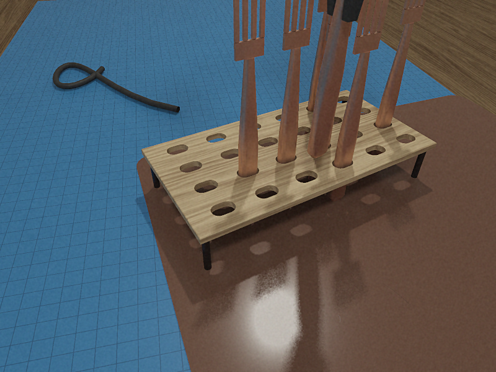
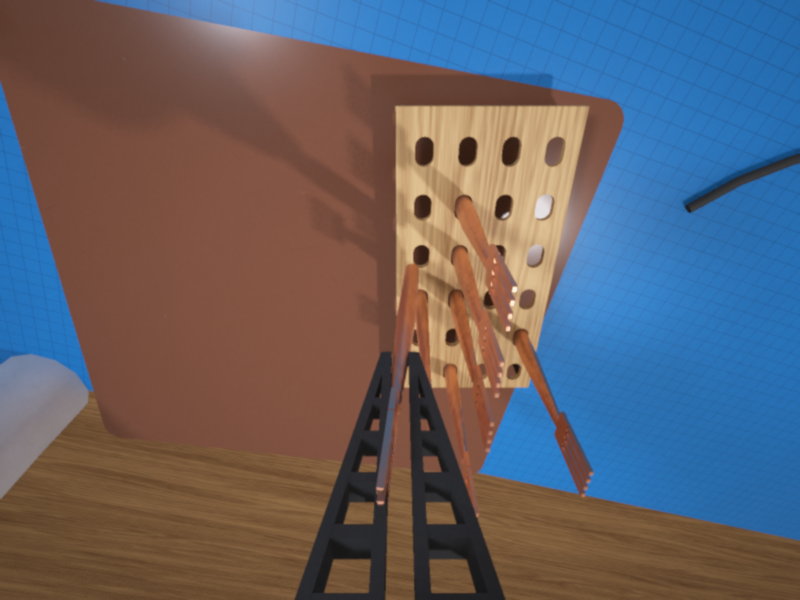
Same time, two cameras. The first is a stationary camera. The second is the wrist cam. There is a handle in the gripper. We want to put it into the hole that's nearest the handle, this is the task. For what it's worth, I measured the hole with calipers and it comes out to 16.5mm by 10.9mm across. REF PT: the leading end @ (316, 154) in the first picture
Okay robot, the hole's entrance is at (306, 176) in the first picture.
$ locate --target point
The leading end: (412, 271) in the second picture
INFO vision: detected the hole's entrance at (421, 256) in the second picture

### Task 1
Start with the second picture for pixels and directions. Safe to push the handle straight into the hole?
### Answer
No. Swing the handle's back end 4° to the right and 3° further from the camera, pivoting on its leading end. Move the handle 6.5 mm to the right. Then guide it straight in.
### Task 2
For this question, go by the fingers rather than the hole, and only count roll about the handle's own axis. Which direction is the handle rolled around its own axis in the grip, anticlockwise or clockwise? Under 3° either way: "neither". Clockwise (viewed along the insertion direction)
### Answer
neither
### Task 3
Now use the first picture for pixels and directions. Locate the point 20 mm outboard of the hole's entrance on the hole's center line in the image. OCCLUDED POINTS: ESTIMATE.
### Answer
(309, 152)
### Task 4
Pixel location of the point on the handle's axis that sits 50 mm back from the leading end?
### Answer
(329, 86)
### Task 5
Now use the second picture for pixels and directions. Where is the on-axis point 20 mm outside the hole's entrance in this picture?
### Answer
(422, 269)
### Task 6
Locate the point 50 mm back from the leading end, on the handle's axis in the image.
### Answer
(407, 312)
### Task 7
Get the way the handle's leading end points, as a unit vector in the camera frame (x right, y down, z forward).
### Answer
[0.08, -0.47, 0.88]
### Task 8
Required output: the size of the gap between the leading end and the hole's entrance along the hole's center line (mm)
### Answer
22.3 mm
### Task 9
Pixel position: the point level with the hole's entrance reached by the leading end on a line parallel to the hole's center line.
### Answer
(411, 256)
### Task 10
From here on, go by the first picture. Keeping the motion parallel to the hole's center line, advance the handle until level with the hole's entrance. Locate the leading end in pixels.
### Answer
(312, 181)
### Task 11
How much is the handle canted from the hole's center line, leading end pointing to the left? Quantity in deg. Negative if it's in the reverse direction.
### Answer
2
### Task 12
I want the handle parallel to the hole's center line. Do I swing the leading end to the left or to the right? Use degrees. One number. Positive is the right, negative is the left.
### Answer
2
